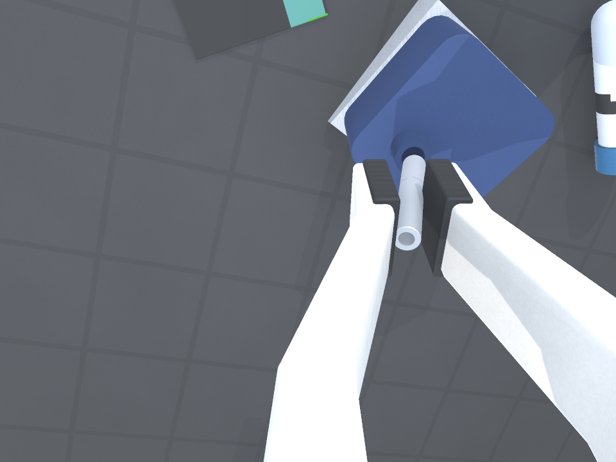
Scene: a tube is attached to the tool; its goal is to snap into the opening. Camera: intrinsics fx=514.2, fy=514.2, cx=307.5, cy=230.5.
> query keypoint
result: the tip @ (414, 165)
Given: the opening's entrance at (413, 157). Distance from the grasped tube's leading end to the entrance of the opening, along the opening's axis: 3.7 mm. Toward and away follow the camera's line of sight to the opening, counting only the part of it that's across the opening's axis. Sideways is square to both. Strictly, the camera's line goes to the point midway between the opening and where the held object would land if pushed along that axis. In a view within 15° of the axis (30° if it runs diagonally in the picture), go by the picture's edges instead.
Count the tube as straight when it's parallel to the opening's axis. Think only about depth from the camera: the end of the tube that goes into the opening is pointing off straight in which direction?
Away from the camera
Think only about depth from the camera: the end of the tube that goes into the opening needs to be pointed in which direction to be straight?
Toward the camera
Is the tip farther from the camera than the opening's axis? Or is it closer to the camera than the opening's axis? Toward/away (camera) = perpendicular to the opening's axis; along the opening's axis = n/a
Farther
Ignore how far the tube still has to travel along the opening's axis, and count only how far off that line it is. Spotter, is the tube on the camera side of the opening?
No
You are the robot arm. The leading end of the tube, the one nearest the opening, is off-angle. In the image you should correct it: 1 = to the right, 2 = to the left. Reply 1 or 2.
2
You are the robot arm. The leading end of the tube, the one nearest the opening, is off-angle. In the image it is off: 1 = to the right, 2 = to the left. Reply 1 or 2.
1
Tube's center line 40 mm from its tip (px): (407, 226)
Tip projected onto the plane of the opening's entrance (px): (411, 160)
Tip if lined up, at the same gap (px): (415, 162)
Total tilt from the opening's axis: 14 deg
